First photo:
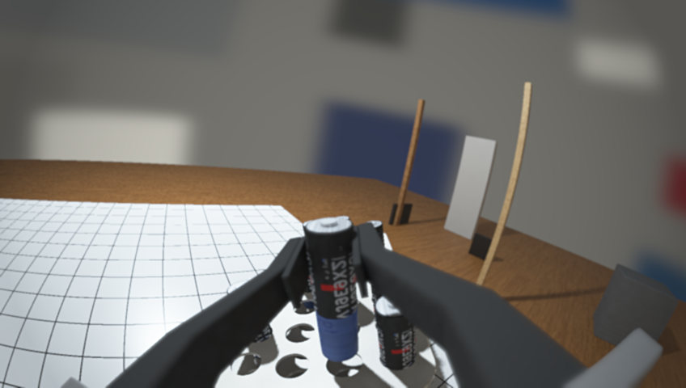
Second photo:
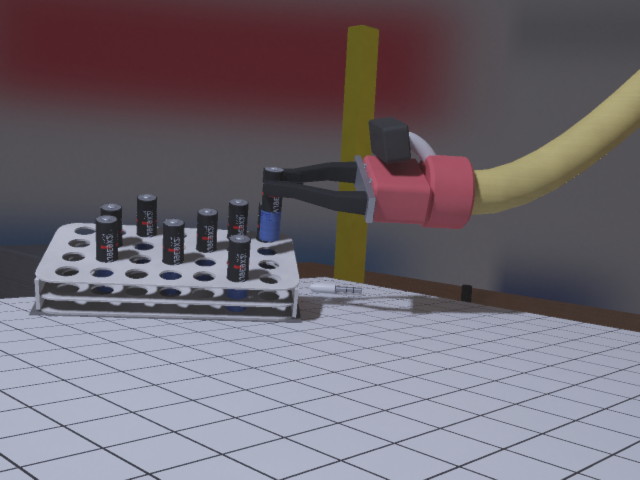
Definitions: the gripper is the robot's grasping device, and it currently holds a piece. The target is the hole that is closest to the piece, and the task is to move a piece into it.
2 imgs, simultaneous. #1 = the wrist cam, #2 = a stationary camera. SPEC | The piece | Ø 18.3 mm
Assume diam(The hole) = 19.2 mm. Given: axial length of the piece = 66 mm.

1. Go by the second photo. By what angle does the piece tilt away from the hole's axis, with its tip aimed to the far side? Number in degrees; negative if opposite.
-6

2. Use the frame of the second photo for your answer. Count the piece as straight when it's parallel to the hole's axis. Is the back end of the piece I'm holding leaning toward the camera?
No.

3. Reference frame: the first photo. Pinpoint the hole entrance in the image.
(344, 363)

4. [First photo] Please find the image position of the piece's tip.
(340, 348)

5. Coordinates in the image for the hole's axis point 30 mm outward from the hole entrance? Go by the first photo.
(333, 322)

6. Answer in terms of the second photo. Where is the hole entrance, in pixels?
(267, 251)

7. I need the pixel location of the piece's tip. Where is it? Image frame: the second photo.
(269, 238)

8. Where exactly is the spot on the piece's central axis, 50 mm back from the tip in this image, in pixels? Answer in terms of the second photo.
(273, 185)

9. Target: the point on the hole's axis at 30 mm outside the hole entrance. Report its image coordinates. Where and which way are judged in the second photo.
(269, 221)

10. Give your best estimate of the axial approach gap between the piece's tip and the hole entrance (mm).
12.8 mm

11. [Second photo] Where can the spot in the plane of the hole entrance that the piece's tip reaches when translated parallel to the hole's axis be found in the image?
(268, 251)

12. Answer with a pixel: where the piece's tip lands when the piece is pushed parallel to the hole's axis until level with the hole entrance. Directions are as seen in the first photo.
(344, 364)
